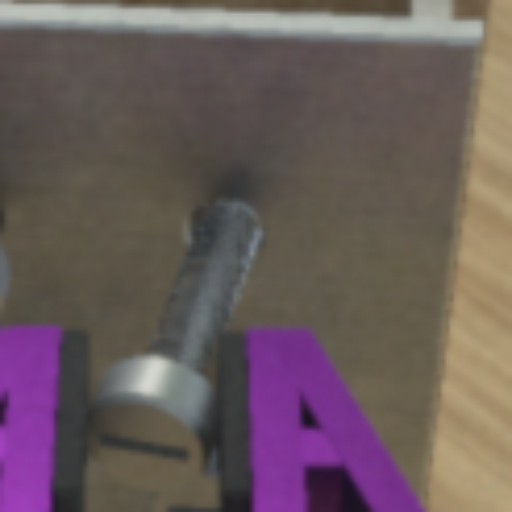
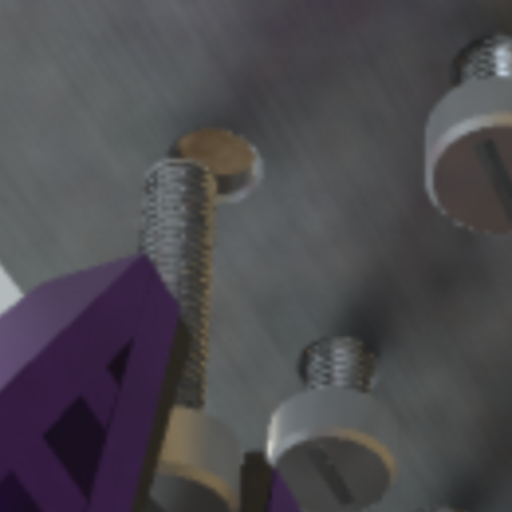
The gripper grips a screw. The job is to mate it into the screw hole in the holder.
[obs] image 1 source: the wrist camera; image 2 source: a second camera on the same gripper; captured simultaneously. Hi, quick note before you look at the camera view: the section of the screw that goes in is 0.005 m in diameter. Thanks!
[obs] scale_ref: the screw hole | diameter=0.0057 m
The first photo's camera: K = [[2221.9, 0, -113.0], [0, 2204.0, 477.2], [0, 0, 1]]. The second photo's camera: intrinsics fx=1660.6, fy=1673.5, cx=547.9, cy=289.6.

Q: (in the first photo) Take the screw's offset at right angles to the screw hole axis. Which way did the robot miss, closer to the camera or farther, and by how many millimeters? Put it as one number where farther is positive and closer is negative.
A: -2.0 mm
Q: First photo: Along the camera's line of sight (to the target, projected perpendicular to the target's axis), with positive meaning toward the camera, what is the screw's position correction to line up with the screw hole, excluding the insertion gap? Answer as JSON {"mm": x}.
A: {"mm": -2.0}
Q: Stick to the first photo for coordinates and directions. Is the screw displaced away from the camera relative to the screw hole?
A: No
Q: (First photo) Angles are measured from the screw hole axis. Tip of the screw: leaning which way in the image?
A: Right
